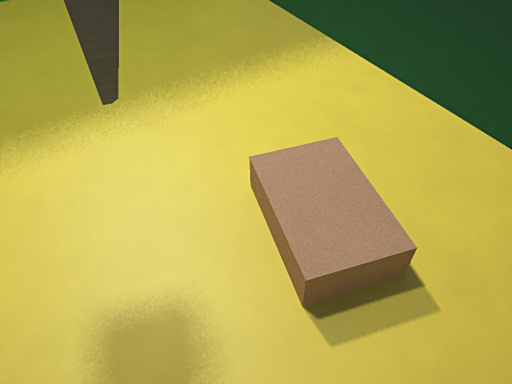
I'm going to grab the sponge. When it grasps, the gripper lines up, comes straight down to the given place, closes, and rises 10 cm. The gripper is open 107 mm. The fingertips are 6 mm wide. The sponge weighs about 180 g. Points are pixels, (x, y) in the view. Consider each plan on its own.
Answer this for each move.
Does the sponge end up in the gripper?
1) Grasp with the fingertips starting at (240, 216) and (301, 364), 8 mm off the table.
No
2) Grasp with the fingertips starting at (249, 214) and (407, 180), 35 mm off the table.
No
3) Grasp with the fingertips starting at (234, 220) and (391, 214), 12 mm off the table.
Yes
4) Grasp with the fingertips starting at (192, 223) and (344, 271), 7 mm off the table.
No
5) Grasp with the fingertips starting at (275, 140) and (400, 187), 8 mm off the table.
No
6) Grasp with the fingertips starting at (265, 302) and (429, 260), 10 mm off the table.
Yes
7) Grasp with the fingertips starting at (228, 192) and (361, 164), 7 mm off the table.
Yes
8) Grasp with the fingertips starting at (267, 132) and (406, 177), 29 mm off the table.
No
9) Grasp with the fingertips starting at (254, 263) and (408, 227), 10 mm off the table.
Yes
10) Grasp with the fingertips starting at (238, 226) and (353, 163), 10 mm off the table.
Yes
